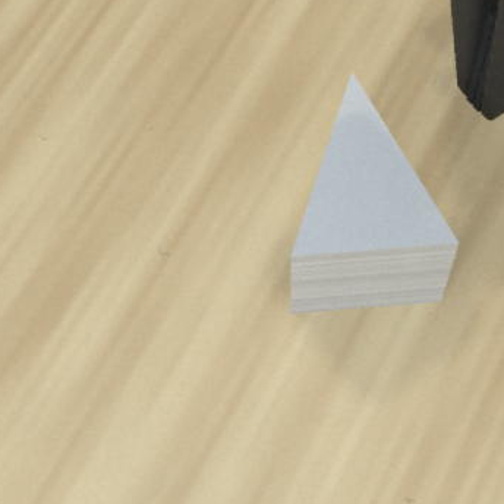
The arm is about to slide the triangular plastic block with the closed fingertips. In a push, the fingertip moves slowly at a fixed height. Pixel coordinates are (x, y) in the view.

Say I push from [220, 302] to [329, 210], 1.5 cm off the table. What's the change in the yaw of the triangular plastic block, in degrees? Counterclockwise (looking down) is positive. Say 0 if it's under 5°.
0
